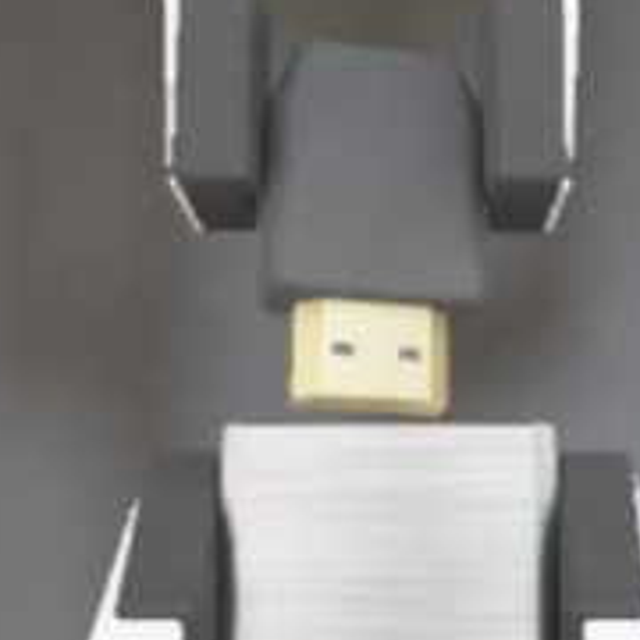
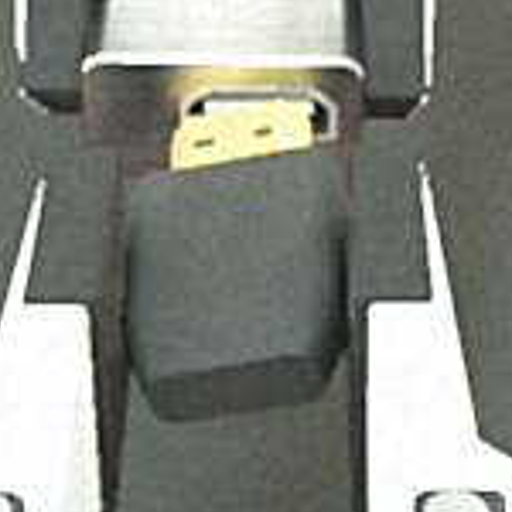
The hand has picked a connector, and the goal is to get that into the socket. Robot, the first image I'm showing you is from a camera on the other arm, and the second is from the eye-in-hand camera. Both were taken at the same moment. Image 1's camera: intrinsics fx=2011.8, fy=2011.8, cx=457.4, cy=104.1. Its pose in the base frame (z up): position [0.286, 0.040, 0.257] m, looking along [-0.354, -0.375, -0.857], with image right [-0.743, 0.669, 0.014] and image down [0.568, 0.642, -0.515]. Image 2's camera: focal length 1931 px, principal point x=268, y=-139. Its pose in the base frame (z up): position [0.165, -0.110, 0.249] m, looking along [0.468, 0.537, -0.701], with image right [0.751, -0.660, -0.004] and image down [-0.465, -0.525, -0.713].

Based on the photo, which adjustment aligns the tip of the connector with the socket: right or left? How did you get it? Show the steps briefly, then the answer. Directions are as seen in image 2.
Tip at x=240, y=122, socket at x=258, y=112
Gap along the axis ≈ 2.1 mm
Pushed straight in, it lands at x=240, y=111
Its miss has a component of 18.1 px left
Scale that way ≈ 9.59 px/mm
Offset = 18.1 / 9.59 = 1.9 mm
Answer: Right
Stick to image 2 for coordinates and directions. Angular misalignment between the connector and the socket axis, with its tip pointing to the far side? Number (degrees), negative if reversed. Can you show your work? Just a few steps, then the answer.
Tip at x=240, y=122
30 mm back along its center line: x=234, y=358
If it were straight, that would be at x=232, y=316
The difference has a component of 44.5 px to the far side
At about 8.6 px/mm, that's 44.5 / 8.6 = 5.2 mm
Its rear end leans asin(5.2 / 30) = 10° that way, so its tip points to the near side
Answer: -10
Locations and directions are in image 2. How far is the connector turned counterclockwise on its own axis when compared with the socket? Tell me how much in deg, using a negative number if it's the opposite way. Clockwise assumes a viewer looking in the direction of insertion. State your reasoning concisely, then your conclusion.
Across its tip, its midline runs from x=175, y=135 to x=305, y=110
Matched to the socket, that would run from x=172, y=122 to x=307, y=123
So it's rolled about 16° counterclockwise
Answer: 16
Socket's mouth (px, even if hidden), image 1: x=348, y=428
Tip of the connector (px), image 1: x=369, y=405
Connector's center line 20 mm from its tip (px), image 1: x=372, y=195
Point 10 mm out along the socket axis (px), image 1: x=349, y=316
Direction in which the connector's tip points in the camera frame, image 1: [0.01, 0.92, -0.40]
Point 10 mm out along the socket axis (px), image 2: x=257, y=170
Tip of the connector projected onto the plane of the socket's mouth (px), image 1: x=369, y=428
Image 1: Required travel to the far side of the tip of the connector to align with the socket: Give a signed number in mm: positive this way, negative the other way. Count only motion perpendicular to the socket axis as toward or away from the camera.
0.2
